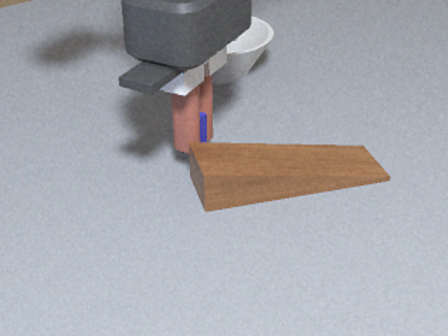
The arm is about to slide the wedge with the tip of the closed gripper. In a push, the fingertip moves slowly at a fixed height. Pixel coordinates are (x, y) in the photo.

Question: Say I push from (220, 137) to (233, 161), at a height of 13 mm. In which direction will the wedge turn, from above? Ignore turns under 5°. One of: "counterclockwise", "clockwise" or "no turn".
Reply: counterclockwise
